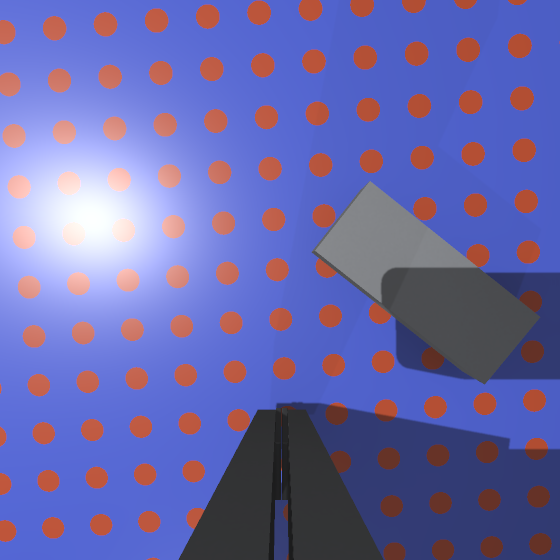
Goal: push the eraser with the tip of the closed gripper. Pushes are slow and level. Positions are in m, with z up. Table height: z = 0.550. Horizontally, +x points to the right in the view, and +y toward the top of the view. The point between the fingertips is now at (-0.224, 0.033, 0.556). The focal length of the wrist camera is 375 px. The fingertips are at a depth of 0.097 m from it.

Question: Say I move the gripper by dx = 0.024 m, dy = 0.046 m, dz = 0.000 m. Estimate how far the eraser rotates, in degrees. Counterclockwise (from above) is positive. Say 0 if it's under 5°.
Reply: -33
